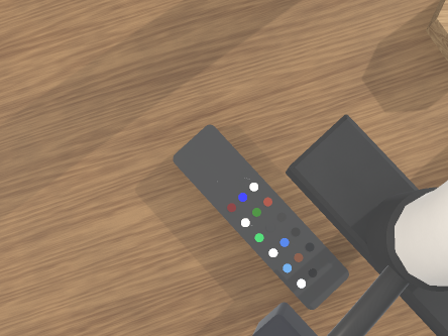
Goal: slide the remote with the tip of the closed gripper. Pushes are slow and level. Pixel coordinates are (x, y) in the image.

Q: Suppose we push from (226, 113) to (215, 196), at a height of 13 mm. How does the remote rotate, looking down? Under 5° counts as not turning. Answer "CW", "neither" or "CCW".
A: CCW
